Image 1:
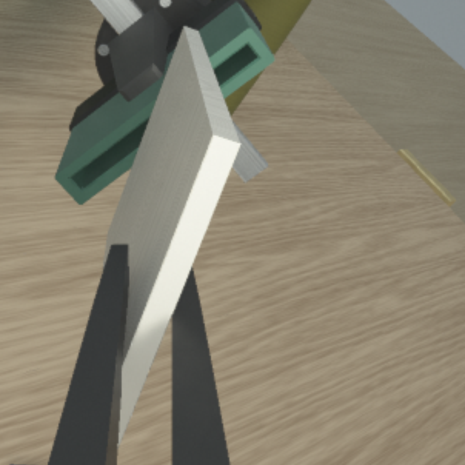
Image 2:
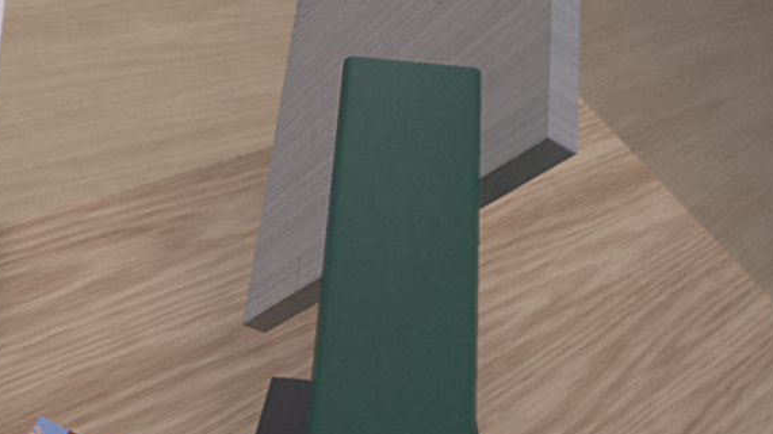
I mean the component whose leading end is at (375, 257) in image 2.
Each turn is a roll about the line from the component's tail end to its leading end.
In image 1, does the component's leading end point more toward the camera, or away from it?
Away

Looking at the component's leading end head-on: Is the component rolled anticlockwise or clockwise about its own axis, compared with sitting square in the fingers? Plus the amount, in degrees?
20° anticlockwise

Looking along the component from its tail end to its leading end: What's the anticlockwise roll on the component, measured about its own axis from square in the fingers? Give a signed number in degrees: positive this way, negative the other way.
-20

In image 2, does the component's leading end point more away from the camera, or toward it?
Toward

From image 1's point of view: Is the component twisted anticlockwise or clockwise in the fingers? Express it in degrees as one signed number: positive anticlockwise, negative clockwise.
-20
